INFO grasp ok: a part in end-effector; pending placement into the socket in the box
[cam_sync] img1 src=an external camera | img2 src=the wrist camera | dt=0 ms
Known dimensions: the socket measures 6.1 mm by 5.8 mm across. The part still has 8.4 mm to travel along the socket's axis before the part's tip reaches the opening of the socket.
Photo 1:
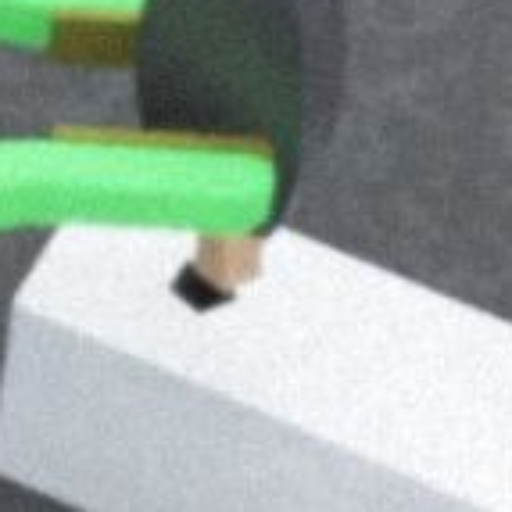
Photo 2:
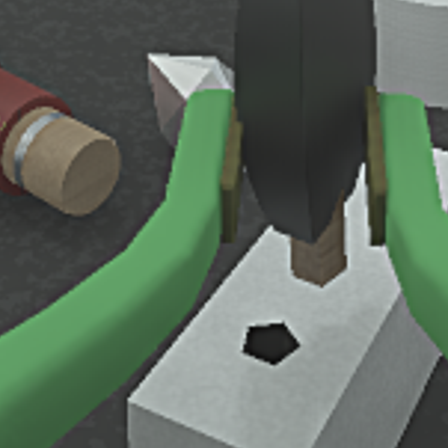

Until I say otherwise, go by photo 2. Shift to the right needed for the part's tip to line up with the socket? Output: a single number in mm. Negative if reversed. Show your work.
Tip at [318, 267], socket at [270, 342]
Gap along the axis ≈ 8.4 mm
Pushed straight in, it lands at [316, 336]
Its miss has a component of 45.9 px to the right
Scale that way ≈ 9.77 px/mm
Offset = 45.9 / 9.77 = 4.7 mm
Final answer: -4.7

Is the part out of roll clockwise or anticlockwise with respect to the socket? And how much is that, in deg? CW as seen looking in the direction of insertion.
clockwise, 4 deg

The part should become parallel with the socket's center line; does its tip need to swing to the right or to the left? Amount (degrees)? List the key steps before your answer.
Tip at [318, 267]
20 mm back along its center line: [309, 98]
If it were straight, that would be at [323, 89]
The difference has a component of 14.1 px to the left
At about 10.56 px/mm, that's 14.1 / 10.56 = 1.3 mm
Its top leans asin(1.3 / 20) = 4° that way, so its tip points to the right
Final answer: left, 4 deg

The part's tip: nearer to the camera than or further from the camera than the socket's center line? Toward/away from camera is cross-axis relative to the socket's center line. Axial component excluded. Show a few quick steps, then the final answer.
Photo 2: tip at [318, 267], socket at [270, 342]
Photo 1: tip at [229, 267], socket at [203, 286]
Let g be the gap along the axis, d the offset away from photo 2's camera, and s the offset to the right in photo 2
s ≈ 4.7 mm
In photo 2 it looks 6.8 mm out along the axis: 0.75 g + 0.66 d - 0.02 s = 6.8
In photo 1 it looks 1.7 mm across the axis (right is positive): 0.99 d + 0.16 s = 1.7
Solving: g = 8.3 mm, d = 1.0 mm
Final answer: further

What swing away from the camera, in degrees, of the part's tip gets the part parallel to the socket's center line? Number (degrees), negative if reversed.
-5

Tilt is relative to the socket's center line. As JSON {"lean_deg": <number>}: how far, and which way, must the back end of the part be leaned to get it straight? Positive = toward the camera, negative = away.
{"lean_deg": -5}
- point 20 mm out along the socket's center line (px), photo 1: [233, 126]
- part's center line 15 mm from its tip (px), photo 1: [236, 134]
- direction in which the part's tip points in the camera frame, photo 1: [0.02, 0.72, 0.69]
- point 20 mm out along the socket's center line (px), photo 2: [273, 171]
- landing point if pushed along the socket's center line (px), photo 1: [217, 332]
